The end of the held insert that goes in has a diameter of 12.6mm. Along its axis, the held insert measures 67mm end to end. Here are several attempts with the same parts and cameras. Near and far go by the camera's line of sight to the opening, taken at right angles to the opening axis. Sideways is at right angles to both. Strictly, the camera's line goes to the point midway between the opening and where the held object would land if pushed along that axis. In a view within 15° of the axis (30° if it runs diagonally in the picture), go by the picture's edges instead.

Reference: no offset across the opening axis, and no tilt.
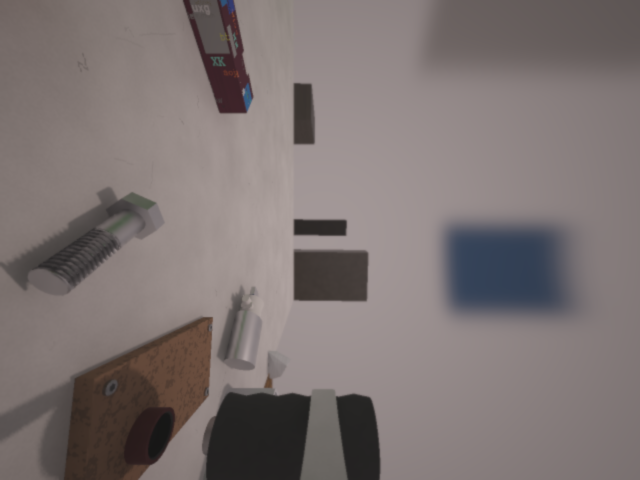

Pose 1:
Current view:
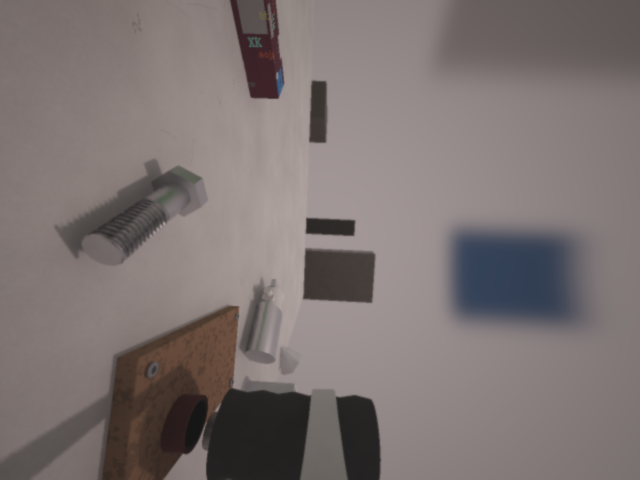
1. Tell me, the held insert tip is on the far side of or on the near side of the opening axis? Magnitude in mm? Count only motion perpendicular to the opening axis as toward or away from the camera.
8.0 mm to the far side
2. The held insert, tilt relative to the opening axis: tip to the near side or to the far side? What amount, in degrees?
1.5° to the near side
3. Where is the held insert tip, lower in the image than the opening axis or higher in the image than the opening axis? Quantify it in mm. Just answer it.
2.0 mm lower
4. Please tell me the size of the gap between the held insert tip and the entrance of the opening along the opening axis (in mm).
2.9

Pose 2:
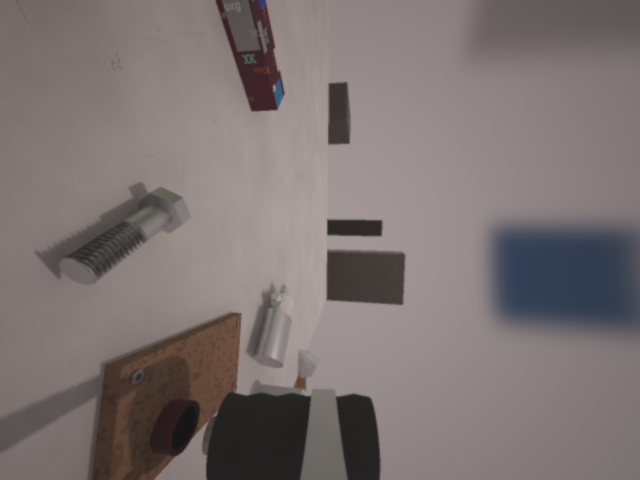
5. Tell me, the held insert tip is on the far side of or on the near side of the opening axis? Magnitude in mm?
2.0 mm to the far side
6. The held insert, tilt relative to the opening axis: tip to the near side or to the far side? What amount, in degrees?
5.7° to the near side
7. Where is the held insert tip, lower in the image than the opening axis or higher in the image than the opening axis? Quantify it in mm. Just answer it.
1.4 mm lower
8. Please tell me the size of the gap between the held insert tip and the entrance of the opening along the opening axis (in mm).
10.2

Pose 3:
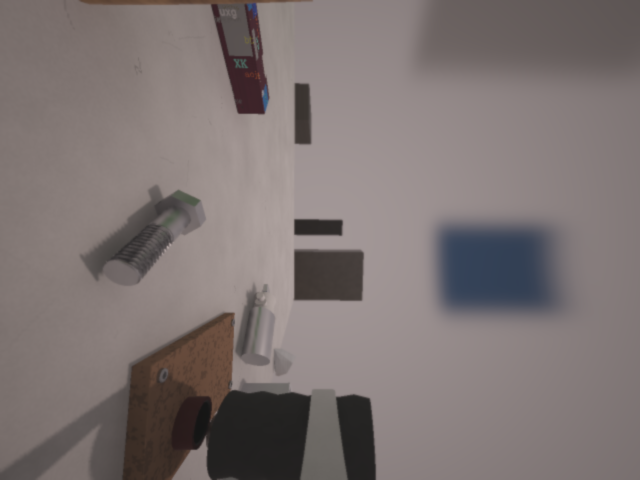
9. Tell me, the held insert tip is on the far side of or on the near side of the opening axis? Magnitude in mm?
2.4 mm to the far side
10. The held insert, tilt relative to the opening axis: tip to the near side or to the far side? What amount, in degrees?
7.1° to the far side
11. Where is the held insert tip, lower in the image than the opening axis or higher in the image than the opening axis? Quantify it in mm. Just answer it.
2.9 mm lower
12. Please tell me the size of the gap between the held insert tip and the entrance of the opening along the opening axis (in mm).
4.7

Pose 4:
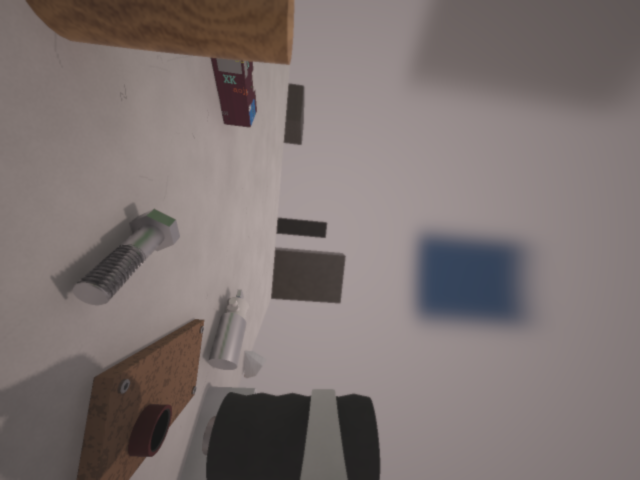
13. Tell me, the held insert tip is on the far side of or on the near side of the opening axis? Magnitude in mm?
13.8 mm to the near side
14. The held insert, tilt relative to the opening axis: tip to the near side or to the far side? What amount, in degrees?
6.8° to the far side
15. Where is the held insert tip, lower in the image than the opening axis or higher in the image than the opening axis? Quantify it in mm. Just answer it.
1.6 mm lower
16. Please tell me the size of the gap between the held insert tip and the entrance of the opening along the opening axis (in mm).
24.6

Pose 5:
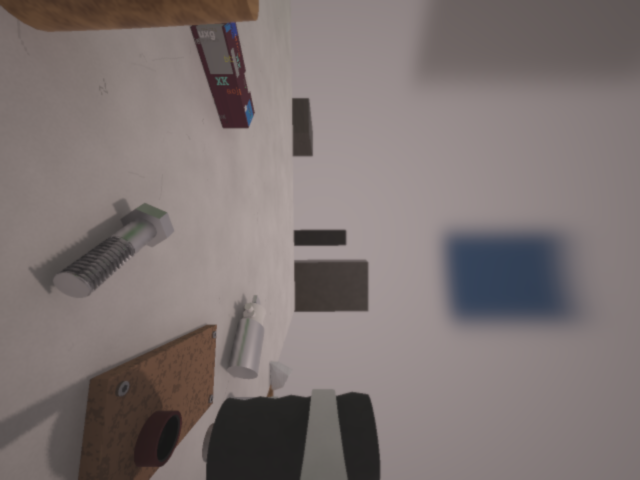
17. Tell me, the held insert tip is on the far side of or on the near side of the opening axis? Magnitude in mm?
2.3 mm to the near side
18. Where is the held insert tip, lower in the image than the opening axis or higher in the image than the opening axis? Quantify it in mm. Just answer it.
1.6 mm lower
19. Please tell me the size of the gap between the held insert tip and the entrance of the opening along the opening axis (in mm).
18.1

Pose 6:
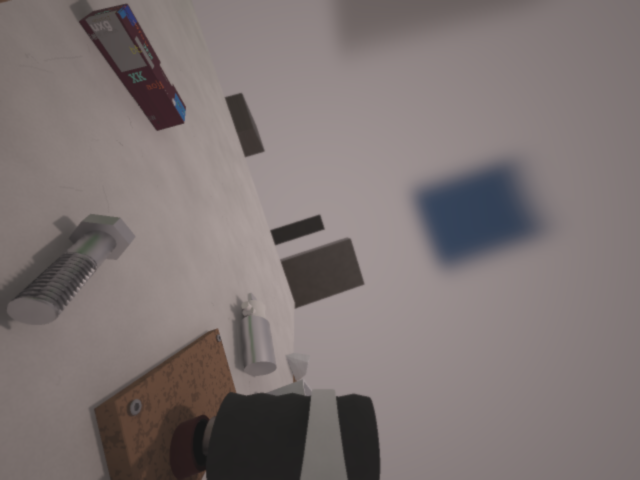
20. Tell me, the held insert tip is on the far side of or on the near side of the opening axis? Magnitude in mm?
0.8 mm to the far side
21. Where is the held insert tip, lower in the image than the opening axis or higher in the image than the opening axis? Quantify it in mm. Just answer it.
1.4 mm higher
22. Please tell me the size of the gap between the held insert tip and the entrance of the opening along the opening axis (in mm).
2.1
